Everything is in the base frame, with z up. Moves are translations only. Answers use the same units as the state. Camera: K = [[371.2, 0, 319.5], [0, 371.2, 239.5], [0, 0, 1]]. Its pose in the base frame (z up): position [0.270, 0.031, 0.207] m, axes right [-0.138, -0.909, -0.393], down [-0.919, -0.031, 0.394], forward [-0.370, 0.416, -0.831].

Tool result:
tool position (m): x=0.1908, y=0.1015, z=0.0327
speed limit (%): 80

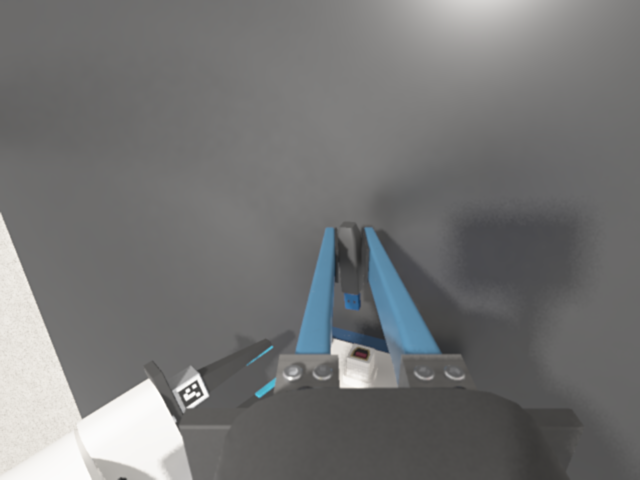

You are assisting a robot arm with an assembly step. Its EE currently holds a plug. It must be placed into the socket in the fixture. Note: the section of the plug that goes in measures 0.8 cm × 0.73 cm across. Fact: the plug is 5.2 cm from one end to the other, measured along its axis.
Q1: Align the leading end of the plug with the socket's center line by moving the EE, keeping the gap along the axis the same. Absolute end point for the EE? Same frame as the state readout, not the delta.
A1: x=0.1899, y=0.0948, z=0.0374
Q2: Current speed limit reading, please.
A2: 80%
